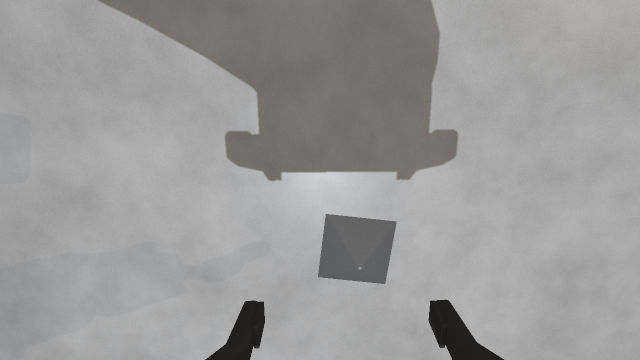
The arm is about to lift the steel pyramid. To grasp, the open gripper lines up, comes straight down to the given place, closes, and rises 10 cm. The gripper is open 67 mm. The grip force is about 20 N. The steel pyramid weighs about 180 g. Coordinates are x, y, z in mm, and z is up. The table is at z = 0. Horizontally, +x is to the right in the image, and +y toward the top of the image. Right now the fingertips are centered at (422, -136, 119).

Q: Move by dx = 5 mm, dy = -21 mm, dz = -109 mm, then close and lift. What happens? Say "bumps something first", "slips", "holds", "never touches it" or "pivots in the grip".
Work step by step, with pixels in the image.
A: Open fingertips: (295, 241) and (391, 240)
Their height above the table: 9 mm
Way in: clear.
The fingers overlap it by 11 mm from their tips.
They meet a corner or a slope.
That's too steep for friction to hold.
Answer: slips

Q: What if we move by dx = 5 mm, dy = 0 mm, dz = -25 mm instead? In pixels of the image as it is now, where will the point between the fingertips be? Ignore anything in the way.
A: (354, 278)

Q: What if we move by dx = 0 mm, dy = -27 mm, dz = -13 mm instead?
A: (343, 344)

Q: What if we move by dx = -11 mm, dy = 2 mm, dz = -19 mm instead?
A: (319, 281)
